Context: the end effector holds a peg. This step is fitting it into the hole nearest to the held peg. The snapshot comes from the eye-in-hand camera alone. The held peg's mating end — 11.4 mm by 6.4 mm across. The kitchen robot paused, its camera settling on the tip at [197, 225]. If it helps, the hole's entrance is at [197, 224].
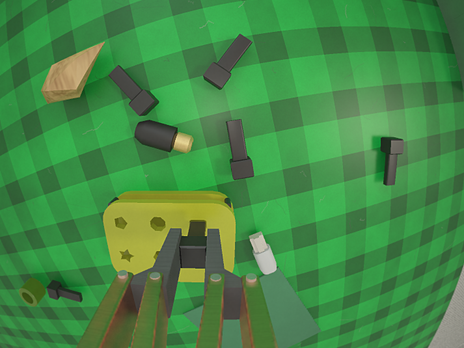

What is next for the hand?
It's lined up and straight, so slide it straight in.
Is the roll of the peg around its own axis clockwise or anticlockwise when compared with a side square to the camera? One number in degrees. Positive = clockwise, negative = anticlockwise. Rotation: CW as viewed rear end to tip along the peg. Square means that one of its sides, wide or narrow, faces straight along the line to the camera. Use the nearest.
-8.9
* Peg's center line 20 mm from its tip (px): [196, 238]
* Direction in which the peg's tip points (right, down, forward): [0.00, -0.31, 0.95]
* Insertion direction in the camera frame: [0.00, -0.31, 0.95]
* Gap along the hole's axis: 1.1 mm
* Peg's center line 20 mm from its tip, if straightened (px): [196, 238]
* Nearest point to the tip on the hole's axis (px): [197, 225]
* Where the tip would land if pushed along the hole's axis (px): [198, 224]
